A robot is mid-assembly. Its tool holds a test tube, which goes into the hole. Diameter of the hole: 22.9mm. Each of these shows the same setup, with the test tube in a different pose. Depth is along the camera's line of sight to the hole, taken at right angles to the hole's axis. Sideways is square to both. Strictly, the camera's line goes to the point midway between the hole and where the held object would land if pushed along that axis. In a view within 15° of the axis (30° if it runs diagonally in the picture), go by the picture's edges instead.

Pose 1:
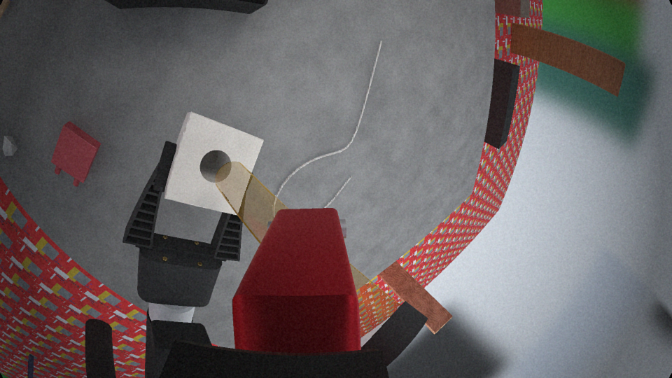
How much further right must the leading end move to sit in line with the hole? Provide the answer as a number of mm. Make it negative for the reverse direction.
-3.1

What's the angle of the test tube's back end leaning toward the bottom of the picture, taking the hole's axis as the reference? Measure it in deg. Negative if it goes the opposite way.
16

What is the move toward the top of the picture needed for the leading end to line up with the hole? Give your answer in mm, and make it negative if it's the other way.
0.0
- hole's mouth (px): [215, 166]
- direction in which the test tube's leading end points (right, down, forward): [-0.69, -0.49, 0.53]

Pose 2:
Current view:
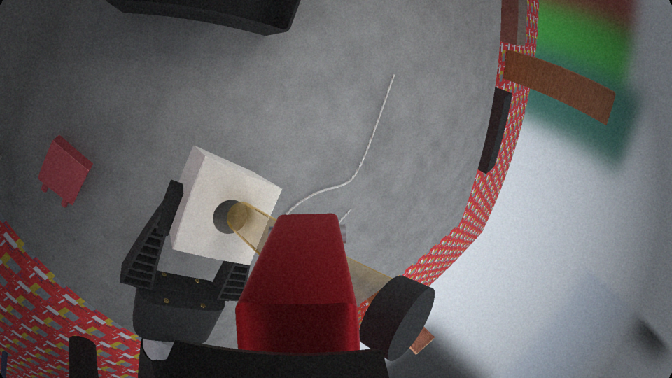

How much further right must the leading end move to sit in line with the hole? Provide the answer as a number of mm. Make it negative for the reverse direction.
-6.8

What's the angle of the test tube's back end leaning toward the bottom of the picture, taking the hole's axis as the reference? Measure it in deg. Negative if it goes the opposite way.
-5
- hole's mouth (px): [230, 217]
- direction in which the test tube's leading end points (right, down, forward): [-0.68, -0.17, 0.71]

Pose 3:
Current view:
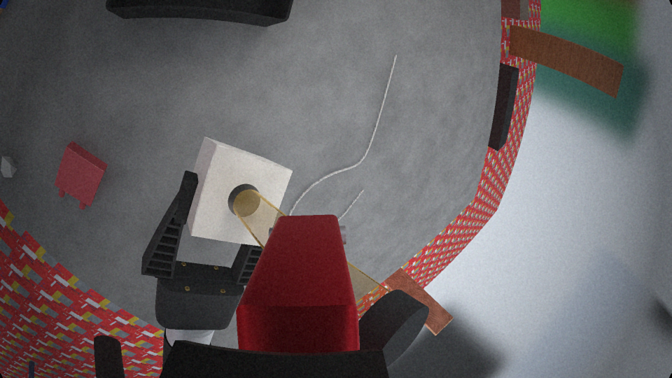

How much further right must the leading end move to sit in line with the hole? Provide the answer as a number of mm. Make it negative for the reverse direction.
0.0

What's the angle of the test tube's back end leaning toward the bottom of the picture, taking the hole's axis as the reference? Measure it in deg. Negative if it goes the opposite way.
0

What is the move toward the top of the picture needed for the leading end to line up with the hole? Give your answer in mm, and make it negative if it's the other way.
0.0
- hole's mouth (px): [244, 200]
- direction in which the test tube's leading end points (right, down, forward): [-0.62, -0.28, 0.73]

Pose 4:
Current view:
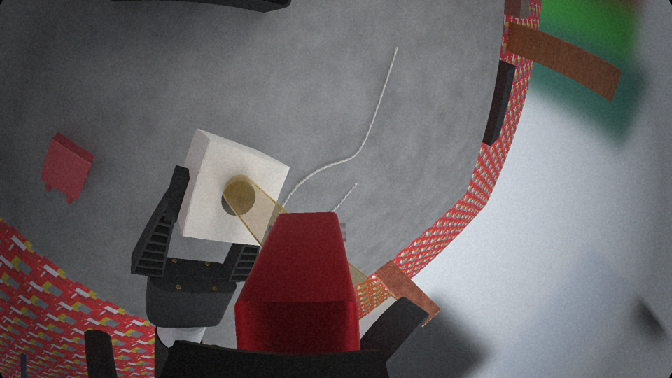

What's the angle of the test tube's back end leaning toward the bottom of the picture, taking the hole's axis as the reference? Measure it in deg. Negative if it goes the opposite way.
5

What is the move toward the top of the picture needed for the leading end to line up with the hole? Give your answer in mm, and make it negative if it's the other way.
-6.6
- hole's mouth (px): [238, 198]
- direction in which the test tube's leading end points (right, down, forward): [-0.67, -0.40, 0.63]

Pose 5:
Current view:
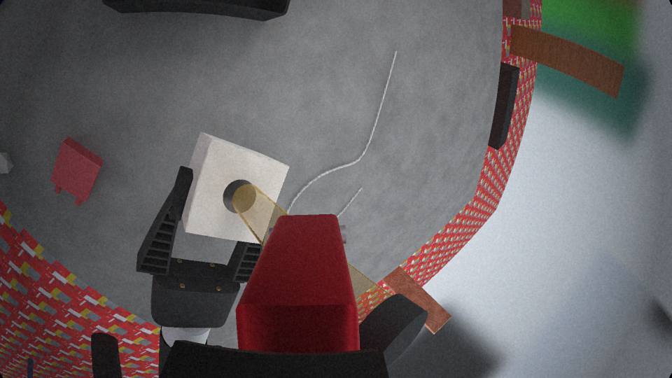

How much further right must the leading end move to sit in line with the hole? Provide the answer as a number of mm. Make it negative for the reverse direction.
-2.9

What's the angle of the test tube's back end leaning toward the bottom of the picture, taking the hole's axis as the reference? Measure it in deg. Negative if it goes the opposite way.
2
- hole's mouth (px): [239, 196]
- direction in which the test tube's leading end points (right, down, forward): [-0.62, -0.32, 0.71]

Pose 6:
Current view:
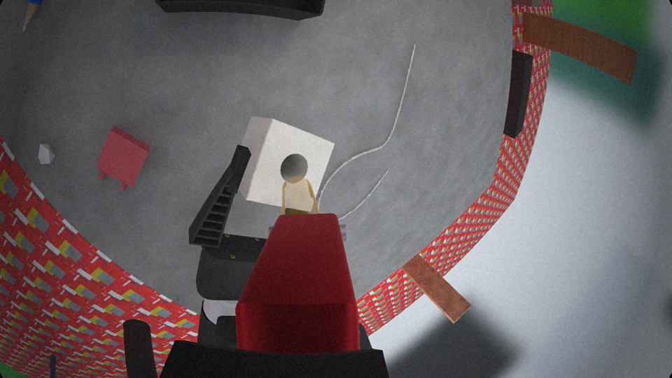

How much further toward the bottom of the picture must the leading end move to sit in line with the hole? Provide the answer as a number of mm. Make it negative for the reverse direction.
-11.9

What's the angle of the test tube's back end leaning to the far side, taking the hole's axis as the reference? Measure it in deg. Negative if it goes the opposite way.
-17

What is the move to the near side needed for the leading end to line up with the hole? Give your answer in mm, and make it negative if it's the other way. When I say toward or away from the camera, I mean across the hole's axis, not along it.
-3.2
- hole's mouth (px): [294, 168]
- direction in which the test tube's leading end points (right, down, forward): [-0.21, -0.39, 0.90]

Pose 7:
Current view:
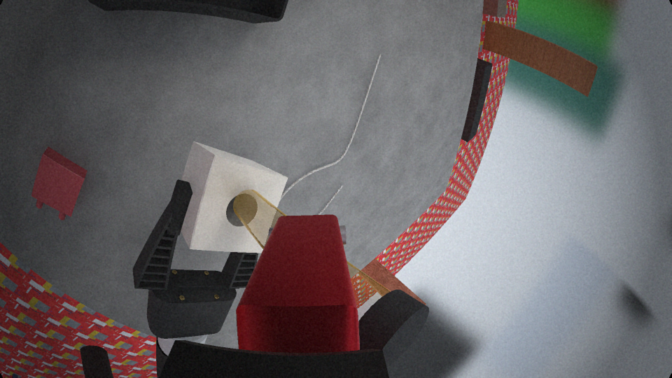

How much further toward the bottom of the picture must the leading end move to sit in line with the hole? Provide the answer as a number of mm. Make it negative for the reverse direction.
5.4

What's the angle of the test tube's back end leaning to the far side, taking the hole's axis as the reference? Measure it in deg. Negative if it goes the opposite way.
-7
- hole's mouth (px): [242, 210]
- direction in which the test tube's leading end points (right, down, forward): [-0.62, -0.28, 0.73]

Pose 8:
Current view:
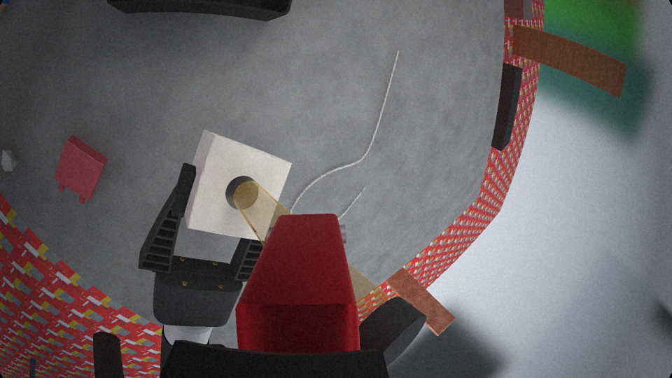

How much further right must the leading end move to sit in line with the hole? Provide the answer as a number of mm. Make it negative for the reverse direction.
-1.9

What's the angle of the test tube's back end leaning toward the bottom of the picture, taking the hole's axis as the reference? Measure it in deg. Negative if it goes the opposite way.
4
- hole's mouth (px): [242, 193]
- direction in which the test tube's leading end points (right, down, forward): [-0.61, -0.35, 0.71]
